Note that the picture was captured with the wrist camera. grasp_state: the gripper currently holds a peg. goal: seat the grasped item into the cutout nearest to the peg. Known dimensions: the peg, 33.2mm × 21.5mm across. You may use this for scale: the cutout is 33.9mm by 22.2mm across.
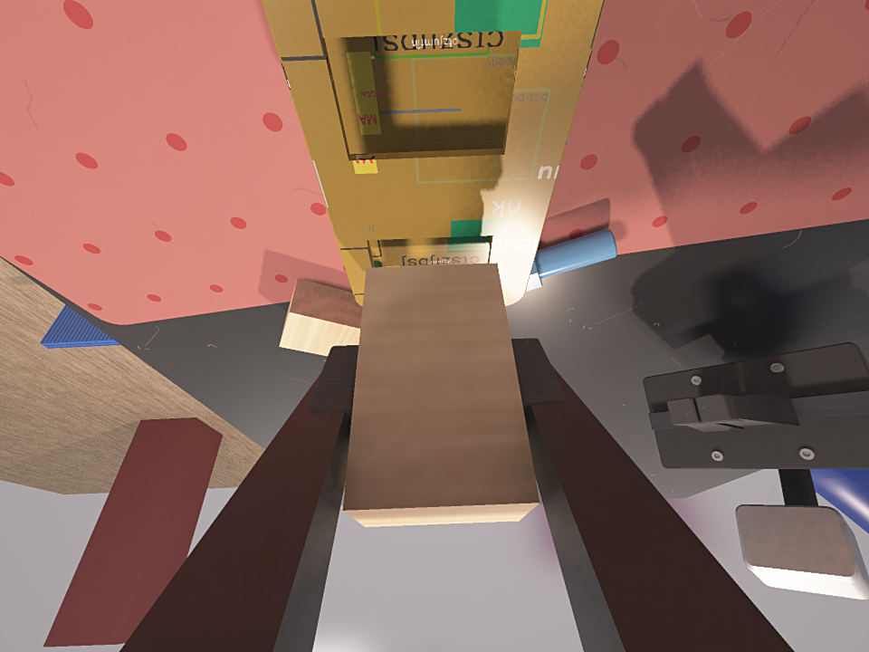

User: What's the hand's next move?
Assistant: It's lined up and straight, so slide it straight in.
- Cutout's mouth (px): [431, 266]
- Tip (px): [432, 292]
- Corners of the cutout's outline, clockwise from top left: [366, 240], [493, 235], [485, 289], [378, 293]
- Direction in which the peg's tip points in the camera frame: [-0.03, -0.82, 0.57]
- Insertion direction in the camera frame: [-0.03, -0.82, 0.57]
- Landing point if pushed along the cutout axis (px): [431, 266]
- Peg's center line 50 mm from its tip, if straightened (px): [440, 484]
